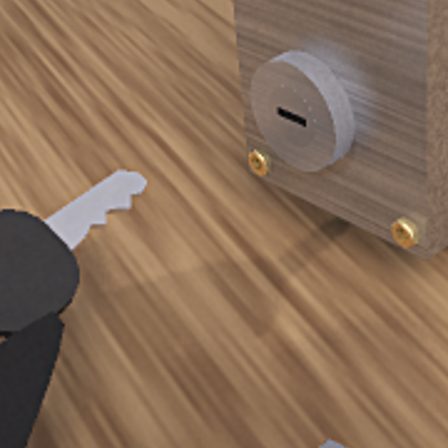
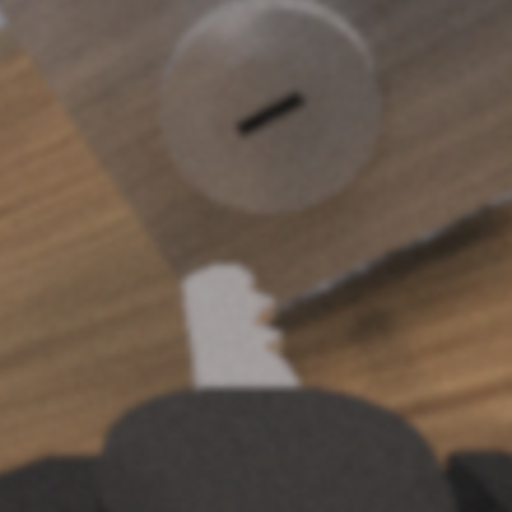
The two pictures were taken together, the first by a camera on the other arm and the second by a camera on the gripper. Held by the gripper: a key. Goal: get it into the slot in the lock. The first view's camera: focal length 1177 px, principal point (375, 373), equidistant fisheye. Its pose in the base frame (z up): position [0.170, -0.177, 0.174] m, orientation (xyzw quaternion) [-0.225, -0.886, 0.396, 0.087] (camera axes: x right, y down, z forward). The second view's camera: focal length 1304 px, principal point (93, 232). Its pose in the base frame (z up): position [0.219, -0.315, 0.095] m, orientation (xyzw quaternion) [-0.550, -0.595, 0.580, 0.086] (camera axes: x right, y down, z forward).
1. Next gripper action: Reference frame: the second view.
Tilt the key's tail end 5.9° left, pivoting on its leading end. Turn it 31.8° counterclockwise, as seen from its tail end. Move the key 5.2 mm right and 2.7 mm towards the camera. Then slide it straight in.
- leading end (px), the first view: (142, 179)
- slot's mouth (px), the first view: (291, 116)
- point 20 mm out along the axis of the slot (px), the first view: (225, 152)
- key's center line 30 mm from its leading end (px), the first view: (36, 253)
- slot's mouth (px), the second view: (269, 114)
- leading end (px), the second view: (225, 274)
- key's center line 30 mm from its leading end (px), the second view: (259, 435)
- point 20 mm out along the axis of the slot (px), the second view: (273, 176)
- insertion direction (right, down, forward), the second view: [0.10, -0.43, 0.90]
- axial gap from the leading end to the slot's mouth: 38.5 mm
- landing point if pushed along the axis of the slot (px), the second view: (228, 135)
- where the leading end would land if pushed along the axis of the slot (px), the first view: (273, 108)
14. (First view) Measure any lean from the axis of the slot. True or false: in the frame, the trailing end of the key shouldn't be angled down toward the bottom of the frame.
True
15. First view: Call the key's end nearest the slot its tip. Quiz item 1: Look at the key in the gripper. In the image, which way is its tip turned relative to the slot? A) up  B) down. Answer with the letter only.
A
